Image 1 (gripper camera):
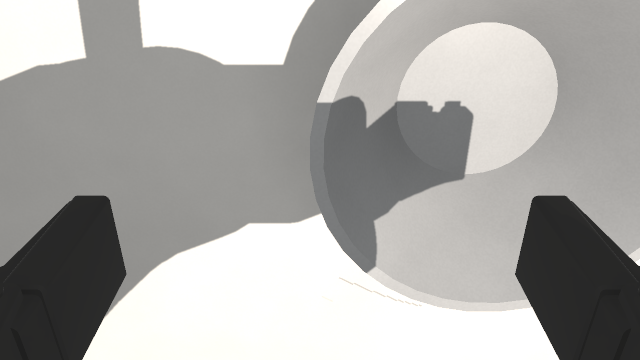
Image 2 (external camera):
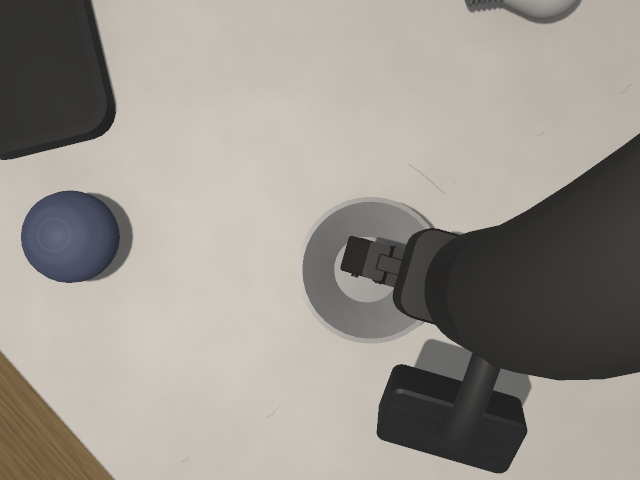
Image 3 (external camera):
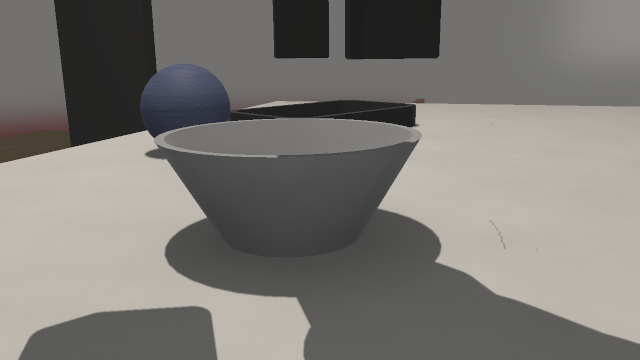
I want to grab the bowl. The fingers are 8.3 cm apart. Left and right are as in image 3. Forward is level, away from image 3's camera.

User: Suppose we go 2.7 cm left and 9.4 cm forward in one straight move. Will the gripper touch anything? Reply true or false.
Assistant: false
